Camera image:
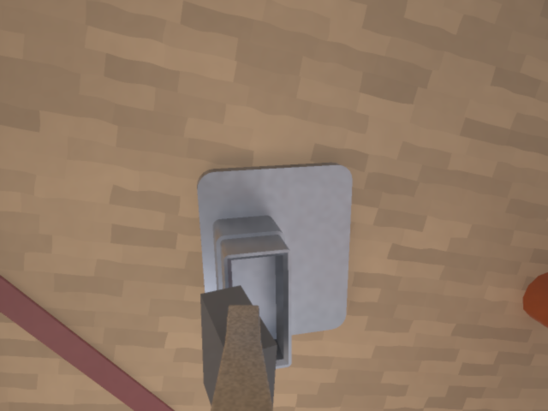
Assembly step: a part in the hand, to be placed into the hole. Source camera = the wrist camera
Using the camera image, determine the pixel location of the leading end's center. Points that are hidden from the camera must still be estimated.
[221, 336]
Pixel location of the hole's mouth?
[259, 314]
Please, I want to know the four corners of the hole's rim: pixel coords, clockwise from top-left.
[231, 262], [284, 256], [284, 361], [237, 369]
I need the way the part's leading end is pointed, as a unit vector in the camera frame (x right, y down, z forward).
[-0.40, -0.38, 0.84]
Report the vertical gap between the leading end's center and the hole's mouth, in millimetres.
6.3
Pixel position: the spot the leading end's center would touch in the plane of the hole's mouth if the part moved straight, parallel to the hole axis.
[220, 328]
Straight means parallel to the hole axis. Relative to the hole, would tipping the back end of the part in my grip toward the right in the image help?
No
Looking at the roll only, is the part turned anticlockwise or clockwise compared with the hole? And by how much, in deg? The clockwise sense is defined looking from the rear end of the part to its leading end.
1° clockwise
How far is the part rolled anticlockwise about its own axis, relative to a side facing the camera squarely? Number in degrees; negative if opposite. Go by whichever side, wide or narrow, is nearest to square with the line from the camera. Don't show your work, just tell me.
-17
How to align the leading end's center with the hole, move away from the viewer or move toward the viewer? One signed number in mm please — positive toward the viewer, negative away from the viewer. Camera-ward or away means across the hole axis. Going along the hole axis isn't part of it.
1.3
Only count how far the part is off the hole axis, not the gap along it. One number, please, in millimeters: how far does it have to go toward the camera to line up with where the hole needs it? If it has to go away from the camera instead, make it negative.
+1.3 mm
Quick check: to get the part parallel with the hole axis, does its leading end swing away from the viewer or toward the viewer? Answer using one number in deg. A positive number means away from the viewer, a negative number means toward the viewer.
10
